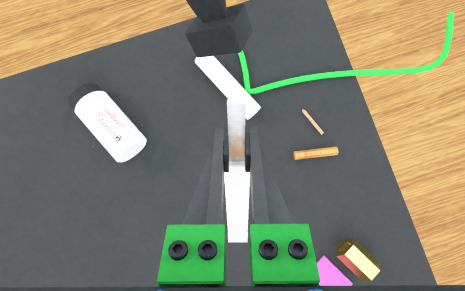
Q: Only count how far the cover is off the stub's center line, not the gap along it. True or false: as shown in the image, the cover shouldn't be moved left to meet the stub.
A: True

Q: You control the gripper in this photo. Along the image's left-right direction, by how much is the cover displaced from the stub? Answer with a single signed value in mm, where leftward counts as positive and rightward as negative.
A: +3 mm

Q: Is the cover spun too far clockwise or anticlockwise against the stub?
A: clockwise

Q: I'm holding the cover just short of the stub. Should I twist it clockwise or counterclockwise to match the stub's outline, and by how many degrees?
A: Counterclockwise, 21 degrees.

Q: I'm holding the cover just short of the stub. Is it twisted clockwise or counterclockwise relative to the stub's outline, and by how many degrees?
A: Clockwise, 21 degrees.

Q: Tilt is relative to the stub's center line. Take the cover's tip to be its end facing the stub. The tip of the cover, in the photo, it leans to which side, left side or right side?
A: right
